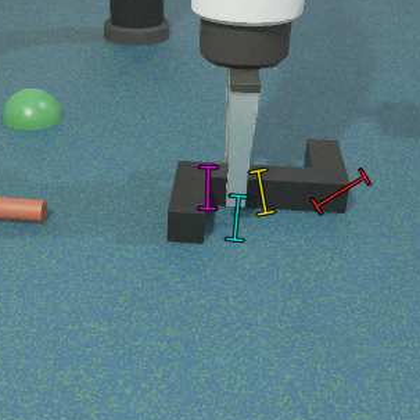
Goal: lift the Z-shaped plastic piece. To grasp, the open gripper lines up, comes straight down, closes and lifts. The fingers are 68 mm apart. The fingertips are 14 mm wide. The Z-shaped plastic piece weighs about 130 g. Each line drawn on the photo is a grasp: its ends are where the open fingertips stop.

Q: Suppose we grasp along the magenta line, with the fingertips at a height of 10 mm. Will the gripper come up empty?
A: Yes.
